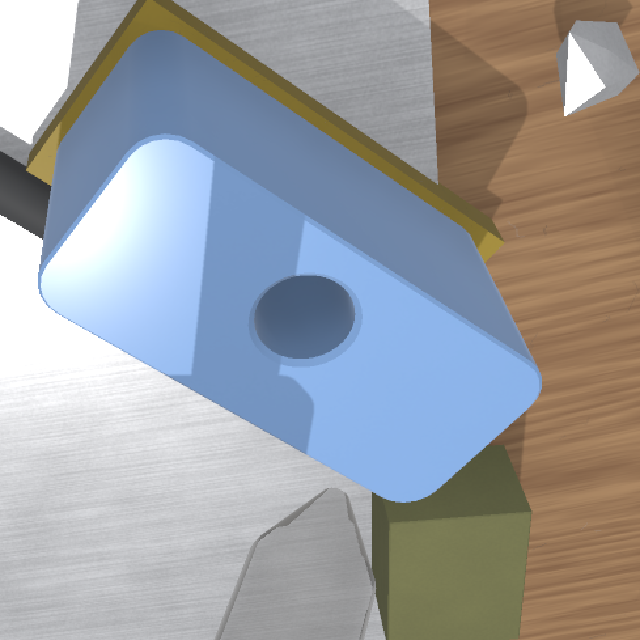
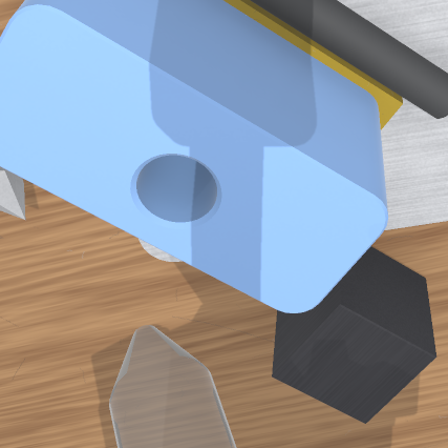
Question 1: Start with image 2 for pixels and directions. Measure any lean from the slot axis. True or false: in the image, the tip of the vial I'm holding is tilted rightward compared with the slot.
False
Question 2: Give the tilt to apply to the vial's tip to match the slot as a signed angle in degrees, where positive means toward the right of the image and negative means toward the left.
+19°
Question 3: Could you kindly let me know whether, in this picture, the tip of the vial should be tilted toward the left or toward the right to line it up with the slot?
The tip should be tilted toward the right.
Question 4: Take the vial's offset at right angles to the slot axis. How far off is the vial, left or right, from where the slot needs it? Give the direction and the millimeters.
1.4 mm right
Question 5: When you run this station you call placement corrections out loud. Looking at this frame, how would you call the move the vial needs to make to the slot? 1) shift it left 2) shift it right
1
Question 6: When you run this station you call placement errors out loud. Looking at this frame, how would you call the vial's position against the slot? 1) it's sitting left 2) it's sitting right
2
